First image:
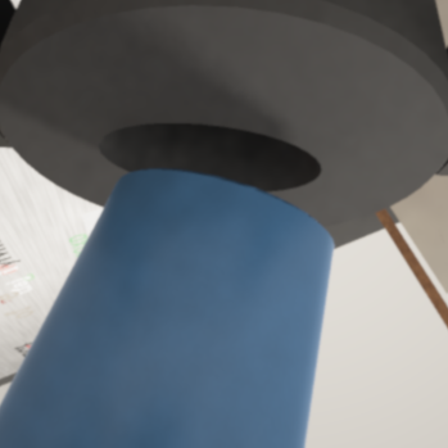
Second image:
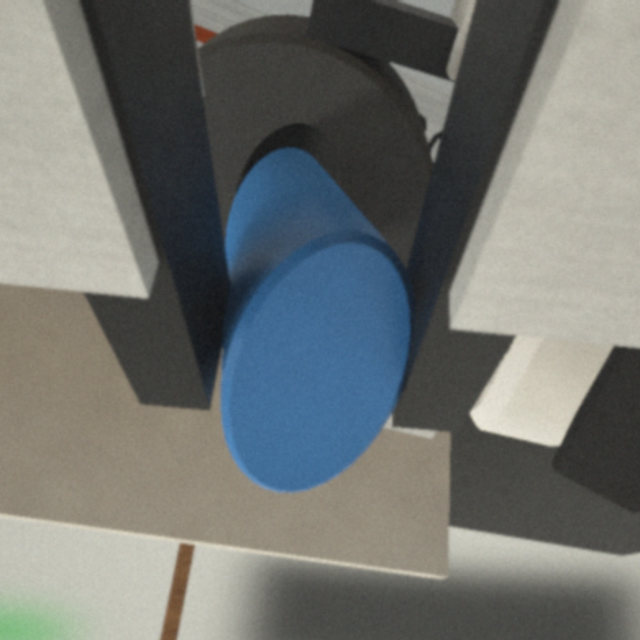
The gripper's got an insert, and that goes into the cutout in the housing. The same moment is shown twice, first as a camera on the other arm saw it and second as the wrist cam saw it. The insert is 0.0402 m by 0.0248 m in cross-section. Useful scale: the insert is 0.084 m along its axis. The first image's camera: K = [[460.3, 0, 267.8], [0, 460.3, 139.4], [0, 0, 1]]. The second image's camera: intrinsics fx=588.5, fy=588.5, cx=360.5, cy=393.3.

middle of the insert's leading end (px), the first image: (226, 213)
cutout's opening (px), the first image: (213, 162)
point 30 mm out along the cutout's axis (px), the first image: (197, 332)
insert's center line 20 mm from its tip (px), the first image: (190, 324)
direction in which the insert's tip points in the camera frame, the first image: [0.22, -0.75, 0.63]
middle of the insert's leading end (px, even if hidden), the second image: (277, 228)
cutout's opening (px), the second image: (285, 203)
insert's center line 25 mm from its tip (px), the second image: (285, 256)
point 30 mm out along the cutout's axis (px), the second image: (271, 252)
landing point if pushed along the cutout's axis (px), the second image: (281, 213)
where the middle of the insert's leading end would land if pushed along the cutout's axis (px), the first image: (230, 164)
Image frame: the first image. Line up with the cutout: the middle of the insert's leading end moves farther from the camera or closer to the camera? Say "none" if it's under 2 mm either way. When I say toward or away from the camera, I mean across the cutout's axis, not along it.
none
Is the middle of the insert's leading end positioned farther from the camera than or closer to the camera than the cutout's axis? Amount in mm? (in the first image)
0 mm
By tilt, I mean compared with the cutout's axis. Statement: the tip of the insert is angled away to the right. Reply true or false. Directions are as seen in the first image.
true
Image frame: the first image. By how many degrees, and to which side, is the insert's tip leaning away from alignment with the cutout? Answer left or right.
12.3 degrees, right
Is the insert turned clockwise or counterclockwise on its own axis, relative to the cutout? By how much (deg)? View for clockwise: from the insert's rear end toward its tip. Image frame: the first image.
3.0° counterclockwise
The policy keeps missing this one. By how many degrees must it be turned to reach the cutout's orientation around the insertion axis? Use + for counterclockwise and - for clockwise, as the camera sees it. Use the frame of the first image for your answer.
-3.0°
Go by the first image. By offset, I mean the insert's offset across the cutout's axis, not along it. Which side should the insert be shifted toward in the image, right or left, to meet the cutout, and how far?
Left, 3 mm
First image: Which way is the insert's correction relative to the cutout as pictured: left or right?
Left
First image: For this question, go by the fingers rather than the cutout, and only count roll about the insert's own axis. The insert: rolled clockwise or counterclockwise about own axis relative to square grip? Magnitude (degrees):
13.0° clockwise
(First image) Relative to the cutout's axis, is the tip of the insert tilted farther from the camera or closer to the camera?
farther
